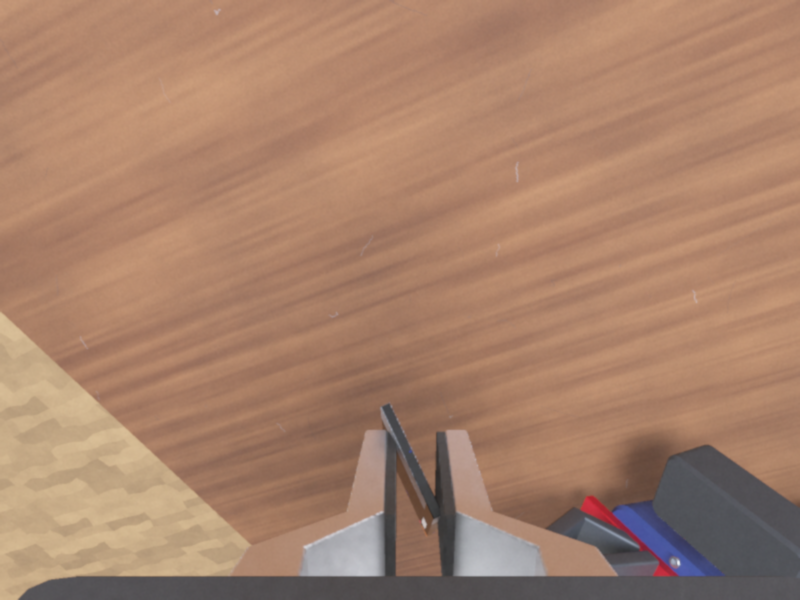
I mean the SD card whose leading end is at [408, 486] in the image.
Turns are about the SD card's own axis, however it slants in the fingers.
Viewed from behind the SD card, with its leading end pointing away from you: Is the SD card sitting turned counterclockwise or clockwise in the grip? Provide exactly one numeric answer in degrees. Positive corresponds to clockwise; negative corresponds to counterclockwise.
-25.3
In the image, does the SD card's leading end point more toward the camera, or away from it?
Away
